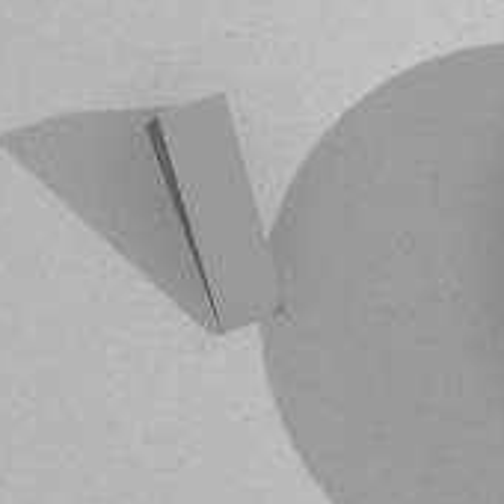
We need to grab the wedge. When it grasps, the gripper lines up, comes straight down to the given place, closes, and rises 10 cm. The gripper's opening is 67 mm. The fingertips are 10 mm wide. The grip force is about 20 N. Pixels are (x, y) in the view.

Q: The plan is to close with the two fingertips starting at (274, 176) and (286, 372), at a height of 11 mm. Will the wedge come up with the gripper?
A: No
